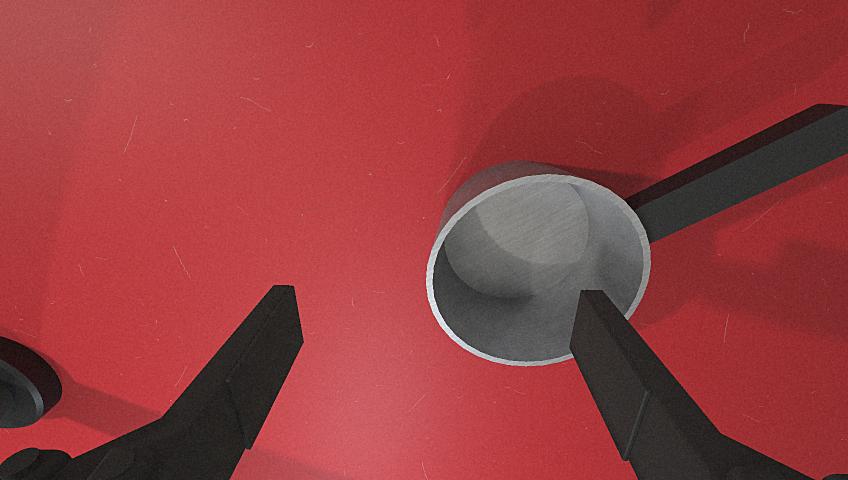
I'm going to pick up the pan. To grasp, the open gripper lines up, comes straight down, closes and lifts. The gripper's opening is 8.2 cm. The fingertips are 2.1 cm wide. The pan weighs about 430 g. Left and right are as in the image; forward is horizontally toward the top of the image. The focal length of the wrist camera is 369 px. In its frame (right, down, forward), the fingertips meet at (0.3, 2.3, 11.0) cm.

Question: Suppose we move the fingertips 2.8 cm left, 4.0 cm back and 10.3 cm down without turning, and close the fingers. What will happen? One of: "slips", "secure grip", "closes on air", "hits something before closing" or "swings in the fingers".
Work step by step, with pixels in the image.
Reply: Open fingertips: (321, 266) and (458, 268)
Their height above the table: 3.7 cm
Way in: clear.
The fingers overlap it by 2.3 cm from their tips.
Width at the pads: 0.6 cm
Once gripped, the pads press on it head-on.
Weight: about 430 g
Center of mass: (531, 246), 6.0 cm horizontally from the middle of where it's gripped
The pads can hold that.
Answer: secure grip

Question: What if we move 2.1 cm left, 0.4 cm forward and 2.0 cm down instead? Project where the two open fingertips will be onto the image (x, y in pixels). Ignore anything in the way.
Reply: (257, 270) and (494, 273)

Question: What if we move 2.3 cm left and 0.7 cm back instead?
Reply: (230, 331) and (494, 336)
